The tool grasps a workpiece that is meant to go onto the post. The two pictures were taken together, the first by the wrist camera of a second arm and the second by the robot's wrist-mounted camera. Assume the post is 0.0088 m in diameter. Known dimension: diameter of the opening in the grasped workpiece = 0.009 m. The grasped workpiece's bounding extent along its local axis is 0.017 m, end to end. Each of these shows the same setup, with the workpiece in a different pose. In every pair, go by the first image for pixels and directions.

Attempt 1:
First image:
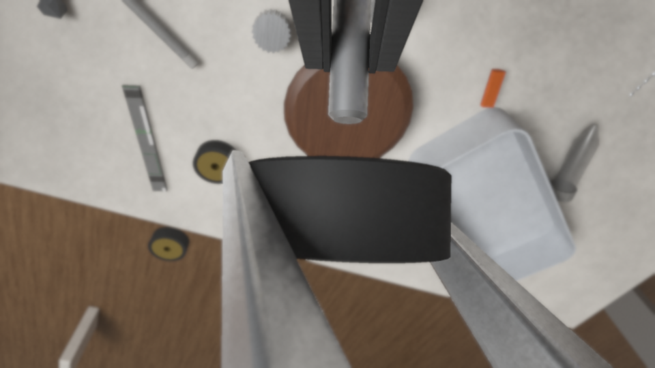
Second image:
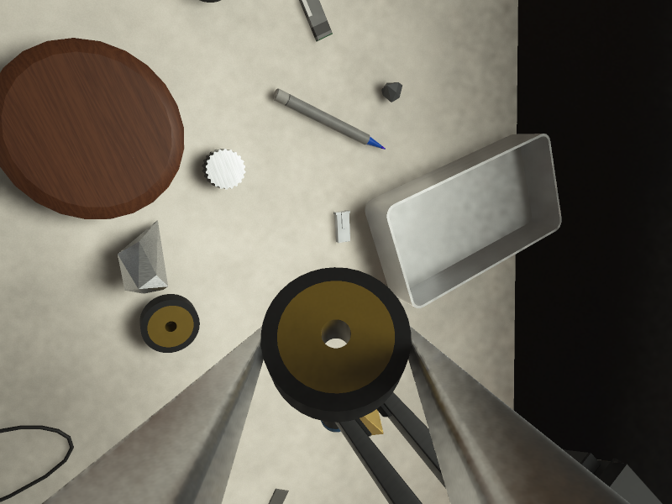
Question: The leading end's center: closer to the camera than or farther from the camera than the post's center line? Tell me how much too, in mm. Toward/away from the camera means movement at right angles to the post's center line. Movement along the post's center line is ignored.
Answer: 0.0 mm

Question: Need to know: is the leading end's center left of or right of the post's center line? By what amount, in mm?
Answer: 0.0 mm

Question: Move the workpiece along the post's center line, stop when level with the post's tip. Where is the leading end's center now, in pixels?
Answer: x=347, y=120

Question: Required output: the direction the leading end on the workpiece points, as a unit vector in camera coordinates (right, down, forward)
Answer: [0.04, -1.00, 0.08]

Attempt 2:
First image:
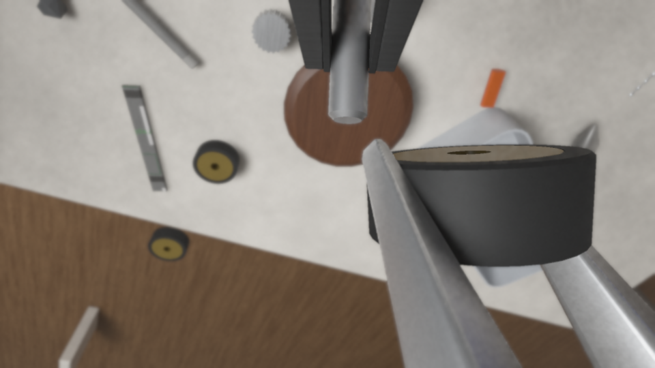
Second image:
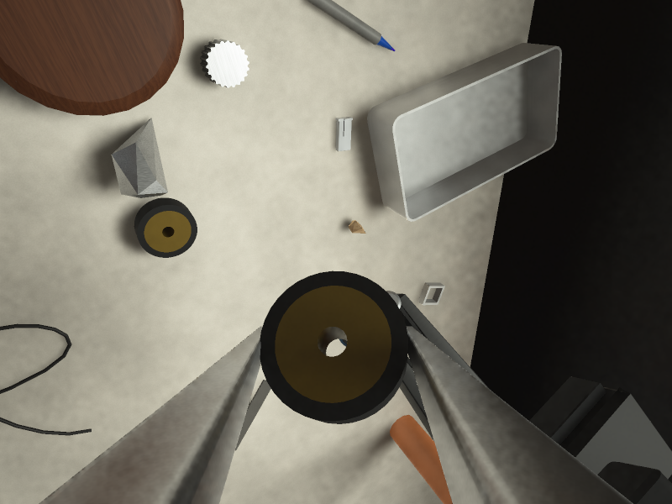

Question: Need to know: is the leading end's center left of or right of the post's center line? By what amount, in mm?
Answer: Right, 26.3 mm

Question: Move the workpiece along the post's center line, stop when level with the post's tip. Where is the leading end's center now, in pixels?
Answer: x=468, y=123

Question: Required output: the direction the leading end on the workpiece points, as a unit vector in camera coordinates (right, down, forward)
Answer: [-0.07, -0.98, -0.16]

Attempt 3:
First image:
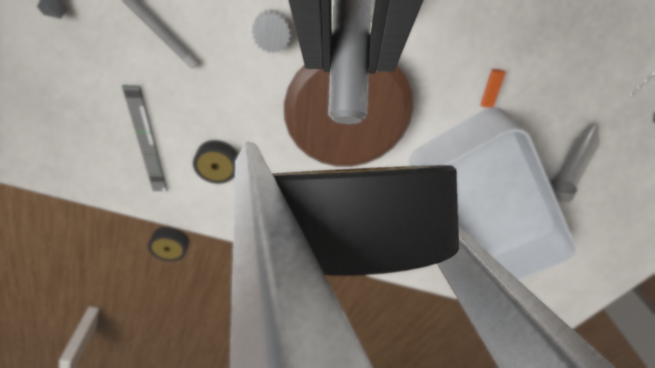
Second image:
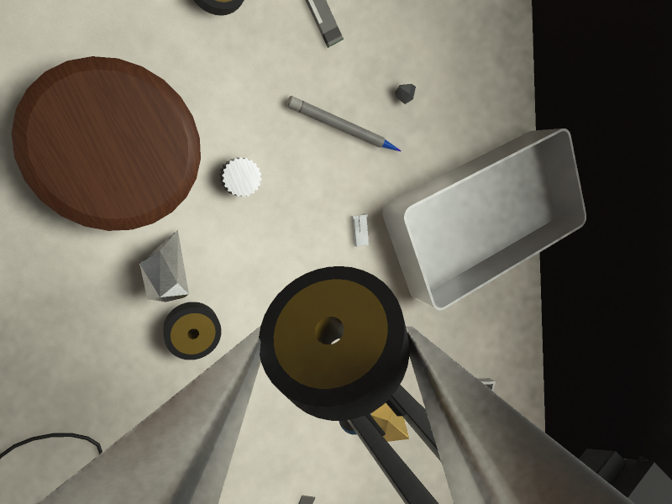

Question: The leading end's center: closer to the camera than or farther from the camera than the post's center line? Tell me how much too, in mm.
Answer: Farther, 0.7 mm

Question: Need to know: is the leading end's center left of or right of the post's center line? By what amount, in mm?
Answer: Right, 1.1 mm

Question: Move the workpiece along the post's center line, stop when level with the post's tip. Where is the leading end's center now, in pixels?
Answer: x=352, y=121

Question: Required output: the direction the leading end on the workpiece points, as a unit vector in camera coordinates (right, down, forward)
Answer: [-0.05, -1.00, -0.06]

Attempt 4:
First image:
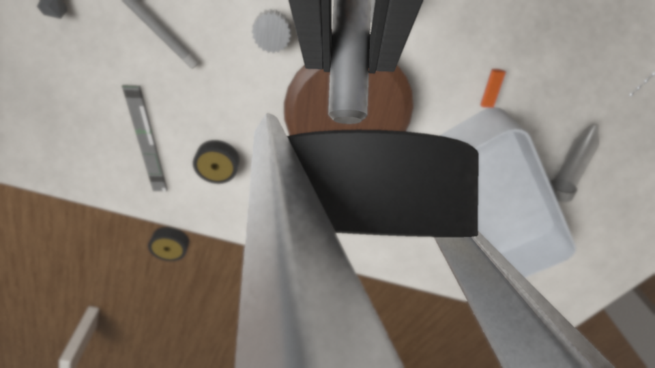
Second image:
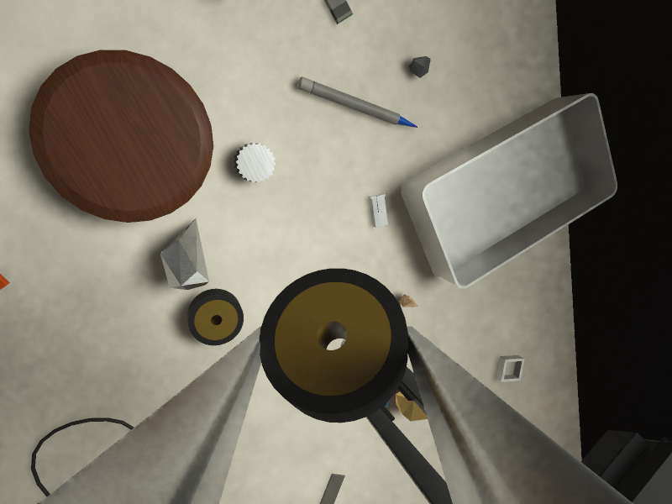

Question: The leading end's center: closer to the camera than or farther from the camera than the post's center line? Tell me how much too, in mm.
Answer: Closer, 0.1 mm

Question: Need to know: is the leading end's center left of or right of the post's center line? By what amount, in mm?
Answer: Right, 5.1 mm

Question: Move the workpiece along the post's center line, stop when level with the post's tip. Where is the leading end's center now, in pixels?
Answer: x=370, y=120

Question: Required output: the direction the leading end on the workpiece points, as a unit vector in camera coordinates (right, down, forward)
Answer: [0.04, -1.00, 0.08]

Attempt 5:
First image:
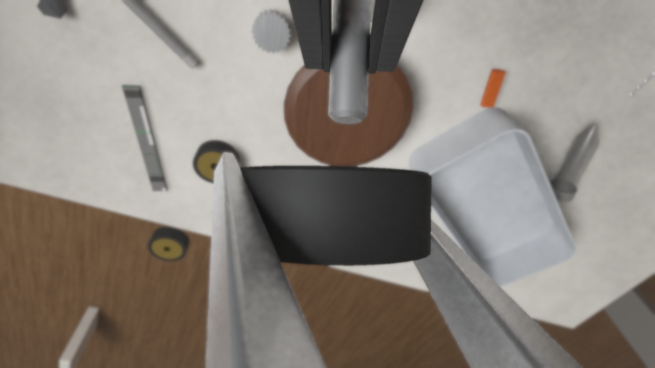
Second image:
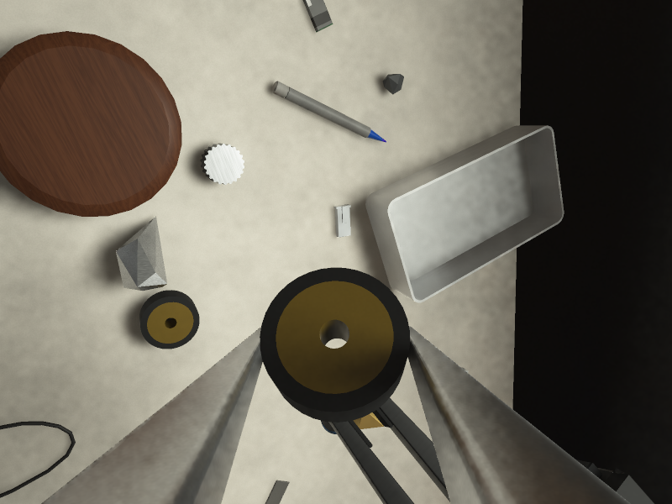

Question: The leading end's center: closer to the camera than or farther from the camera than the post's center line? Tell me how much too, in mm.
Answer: Farther, 3.4 mm

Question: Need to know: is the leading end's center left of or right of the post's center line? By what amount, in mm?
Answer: Left, 3.1 mm

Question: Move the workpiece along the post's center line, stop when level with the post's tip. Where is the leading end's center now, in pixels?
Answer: x=333, y=123

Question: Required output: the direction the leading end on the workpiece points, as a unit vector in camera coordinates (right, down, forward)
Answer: [0.02, -1.00, 0.02]
